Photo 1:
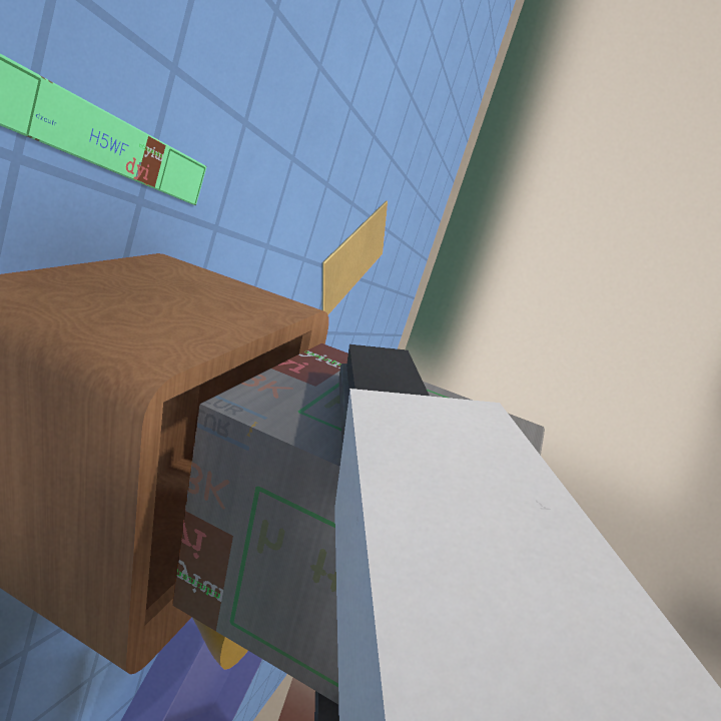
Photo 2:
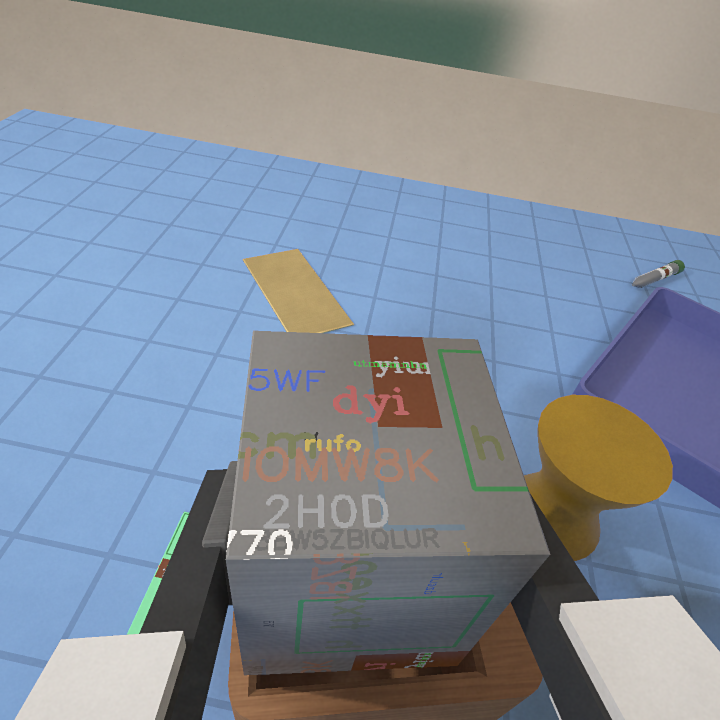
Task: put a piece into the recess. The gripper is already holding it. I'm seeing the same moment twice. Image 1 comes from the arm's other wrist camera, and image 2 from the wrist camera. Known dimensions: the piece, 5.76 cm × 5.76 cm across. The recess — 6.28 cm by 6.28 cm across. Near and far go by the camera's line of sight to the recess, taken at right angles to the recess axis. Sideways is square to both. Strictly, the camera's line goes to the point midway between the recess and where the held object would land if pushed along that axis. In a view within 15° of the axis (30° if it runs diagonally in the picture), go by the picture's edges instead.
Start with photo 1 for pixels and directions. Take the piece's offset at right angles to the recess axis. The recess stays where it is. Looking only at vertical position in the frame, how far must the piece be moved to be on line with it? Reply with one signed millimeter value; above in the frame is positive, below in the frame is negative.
-2.4 mm

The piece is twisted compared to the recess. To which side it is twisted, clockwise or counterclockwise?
Clockwise

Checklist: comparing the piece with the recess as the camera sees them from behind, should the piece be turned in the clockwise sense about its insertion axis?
No

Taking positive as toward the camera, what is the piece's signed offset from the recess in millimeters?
+4.5 mm

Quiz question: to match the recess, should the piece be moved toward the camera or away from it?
Away from it

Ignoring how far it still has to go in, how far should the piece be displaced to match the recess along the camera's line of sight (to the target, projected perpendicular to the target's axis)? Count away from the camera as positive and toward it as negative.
+4.5 mm
